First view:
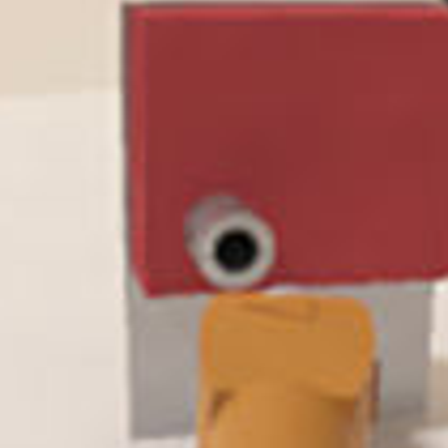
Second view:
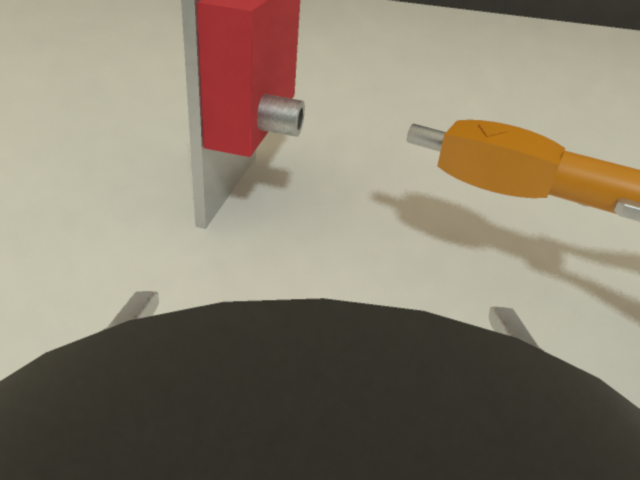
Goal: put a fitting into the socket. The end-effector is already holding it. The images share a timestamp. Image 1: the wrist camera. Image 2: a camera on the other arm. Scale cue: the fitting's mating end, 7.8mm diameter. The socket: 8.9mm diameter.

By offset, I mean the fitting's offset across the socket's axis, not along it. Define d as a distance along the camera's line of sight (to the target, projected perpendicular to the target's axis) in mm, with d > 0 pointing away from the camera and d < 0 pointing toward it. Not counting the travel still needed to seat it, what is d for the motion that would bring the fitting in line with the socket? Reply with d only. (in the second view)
2.8
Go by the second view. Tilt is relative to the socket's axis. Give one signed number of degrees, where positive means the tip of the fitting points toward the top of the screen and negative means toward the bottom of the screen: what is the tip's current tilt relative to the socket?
5
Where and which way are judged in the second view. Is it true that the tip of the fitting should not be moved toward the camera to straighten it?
No
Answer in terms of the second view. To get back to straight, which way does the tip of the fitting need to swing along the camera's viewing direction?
Toward the camera
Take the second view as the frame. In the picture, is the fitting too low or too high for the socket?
It's too high in the picture.
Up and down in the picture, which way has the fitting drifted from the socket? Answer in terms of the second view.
Up
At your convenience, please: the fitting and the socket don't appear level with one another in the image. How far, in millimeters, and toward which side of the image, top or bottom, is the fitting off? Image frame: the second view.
Toward the top, 2.2 mm
